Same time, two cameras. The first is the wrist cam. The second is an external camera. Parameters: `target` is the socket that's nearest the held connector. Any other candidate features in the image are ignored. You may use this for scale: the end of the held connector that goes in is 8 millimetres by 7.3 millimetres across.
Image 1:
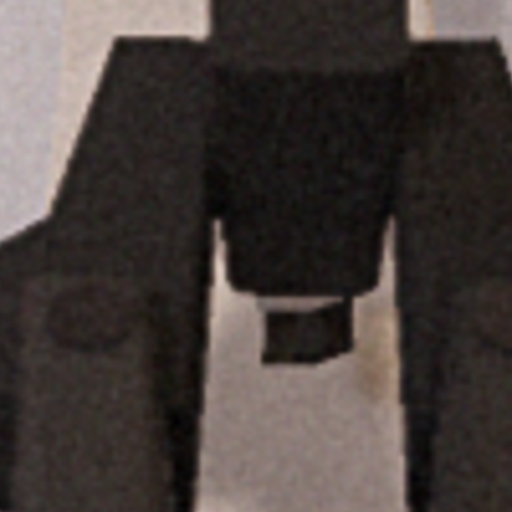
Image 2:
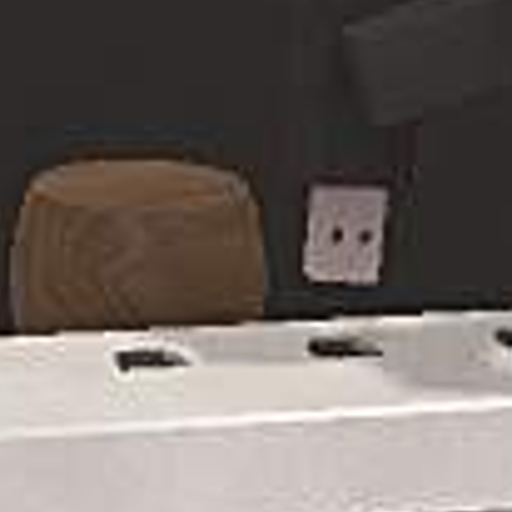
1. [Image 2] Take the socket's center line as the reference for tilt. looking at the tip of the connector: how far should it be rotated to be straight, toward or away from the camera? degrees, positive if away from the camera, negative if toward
+2°

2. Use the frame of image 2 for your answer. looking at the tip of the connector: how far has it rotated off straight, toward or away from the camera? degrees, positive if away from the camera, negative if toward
-2°

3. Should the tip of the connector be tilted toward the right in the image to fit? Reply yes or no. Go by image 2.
yes

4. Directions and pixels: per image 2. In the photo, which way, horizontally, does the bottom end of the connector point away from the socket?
Left

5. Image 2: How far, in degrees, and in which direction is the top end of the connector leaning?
4° to the right

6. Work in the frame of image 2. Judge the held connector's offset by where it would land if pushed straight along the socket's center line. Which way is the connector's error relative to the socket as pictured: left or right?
Left

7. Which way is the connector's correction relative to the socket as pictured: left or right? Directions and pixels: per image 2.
Right

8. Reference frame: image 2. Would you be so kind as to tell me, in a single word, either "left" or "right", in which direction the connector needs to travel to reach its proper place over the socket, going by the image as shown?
right

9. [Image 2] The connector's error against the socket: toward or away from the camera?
Toward
